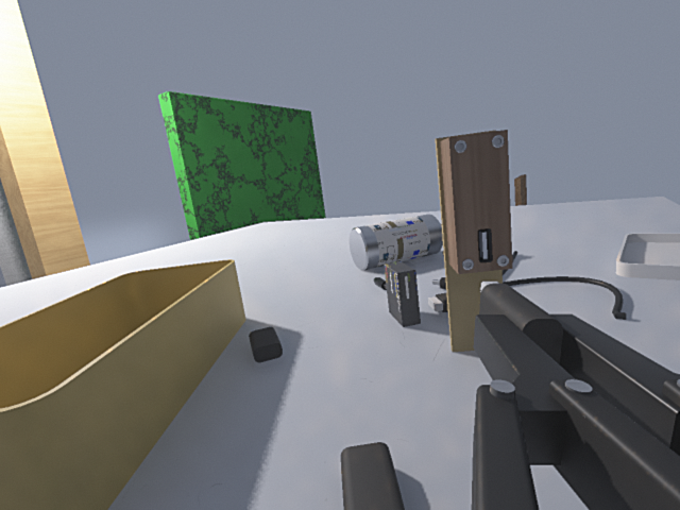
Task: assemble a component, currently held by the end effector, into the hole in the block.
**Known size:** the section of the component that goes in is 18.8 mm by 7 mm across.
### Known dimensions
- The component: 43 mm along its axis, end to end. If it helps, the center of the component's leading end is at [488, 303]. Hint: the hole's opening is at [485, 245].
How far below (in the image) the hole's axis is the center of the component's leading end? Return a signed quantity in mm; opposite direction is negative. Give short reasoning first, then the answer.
Leading end at [488, 303], hole at [485, 245]
Gap along the axis ≈ 59.7 mm
Pushed straight in, it lands at [455, 267]
Its miss has a component of 21.7 px down in the image
Scale that way ≈ 1.73 px/mm
Offset = 21.7 / 1.73 = 12.5 mm
Final answer: 12.5

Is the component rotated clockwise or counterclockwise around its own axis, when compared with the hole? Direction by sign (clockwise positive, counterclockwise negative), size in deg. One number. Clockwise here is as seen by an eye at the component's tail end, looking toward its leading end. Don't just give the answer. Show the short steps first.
Across its leading end, its midline runs from [486, 324] to [489, 281]
Matched to the hole, that would run from [489, 324] to [487, 281]
So it's rolled about 7° clockwise
Final answer: 7

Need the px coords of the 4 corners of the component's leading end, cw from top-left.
[481, 281], [498, 281], [495, 324], [478, 324]

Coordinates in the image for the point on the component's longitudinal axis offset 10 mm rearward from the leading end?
[497, 312]

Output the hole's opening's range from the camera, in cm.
22.1 cm

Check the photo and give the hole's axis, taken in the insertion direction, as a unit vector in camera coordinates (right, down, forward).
[0.07, -0.21, 0.97]

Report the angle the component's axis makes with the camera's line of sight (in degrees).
28°

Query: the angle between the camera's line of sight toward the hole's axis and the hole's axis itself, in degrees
20°
